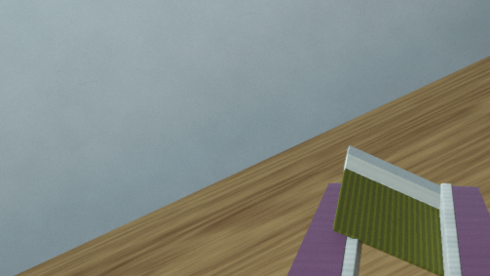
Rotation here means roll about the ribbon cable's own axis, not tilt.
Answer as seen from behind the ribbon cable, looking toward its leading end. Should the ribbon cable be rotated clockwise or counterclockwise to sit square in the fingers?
counterclockwise

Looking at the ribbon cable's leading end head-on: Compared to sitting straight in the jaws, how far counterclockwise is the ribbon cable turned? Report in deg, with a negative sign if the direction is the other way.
25.2
